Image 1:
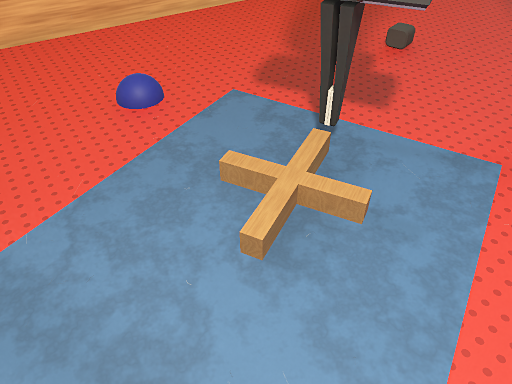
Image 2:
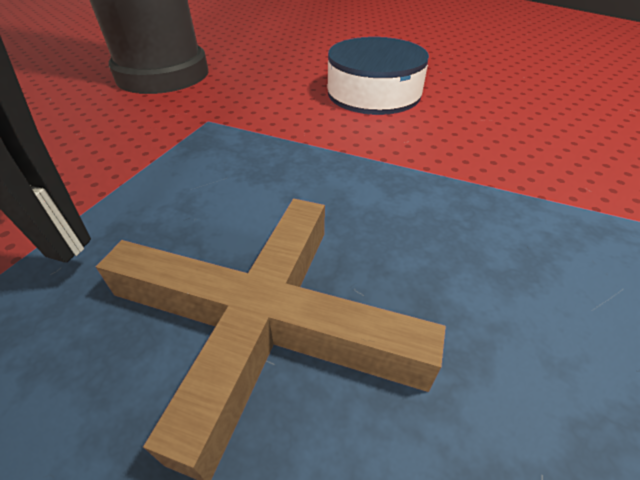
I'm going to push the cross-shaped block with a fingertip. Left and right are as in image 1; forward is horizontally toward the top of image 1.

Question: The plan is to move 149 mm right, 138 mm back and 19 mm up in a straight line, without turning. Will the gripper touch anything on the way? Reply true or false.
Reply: false
